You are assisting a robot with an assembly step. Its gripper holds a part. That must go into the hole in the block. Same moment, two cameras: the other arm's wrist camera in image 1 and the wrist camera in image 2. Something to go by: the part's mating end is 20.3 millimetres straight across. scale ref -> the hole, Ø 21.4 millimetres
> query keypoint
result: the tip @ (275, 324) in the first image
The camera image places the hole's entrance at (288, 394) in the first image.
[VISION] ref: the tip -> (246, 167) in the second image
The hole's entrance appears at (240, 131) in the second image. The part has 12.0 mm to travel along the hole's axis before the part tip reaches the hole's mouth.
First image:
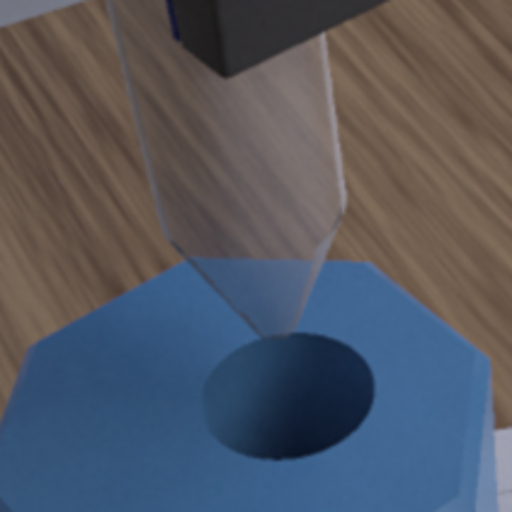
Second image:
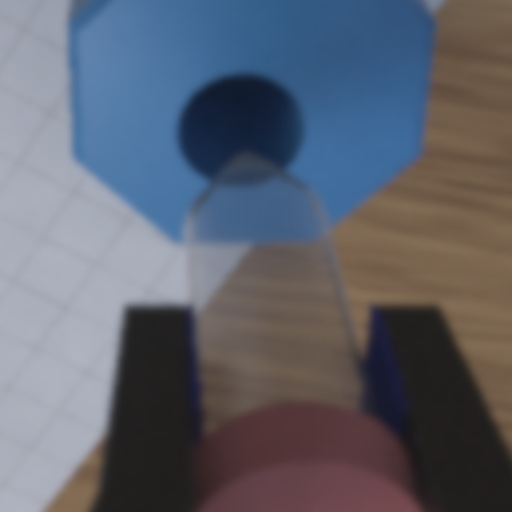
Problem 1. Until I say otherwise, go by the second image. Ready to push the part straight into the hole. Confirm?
Yes. It's lined up and straight, so guide it straight in.

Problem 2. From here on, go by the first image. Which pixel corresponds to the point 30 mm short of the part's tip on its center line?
(236, 119)

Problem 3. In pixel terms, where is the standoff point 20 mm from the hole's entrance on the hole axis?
(265, 274)

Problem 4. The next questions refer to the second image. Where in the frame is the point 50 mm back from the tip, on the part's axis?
(277, 373)

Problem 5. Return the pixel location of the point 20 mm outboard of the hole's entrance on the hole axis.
(250, 193)

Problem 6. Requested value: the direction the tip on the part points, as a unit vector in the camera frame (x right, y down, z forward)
[0.00, -0.47, 0.88]

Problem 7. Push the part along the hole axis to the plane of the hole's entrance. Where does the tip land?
(240, 131)

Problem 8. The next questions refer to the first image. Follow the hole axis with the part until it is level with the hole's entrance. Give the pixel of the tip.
(288, 394)
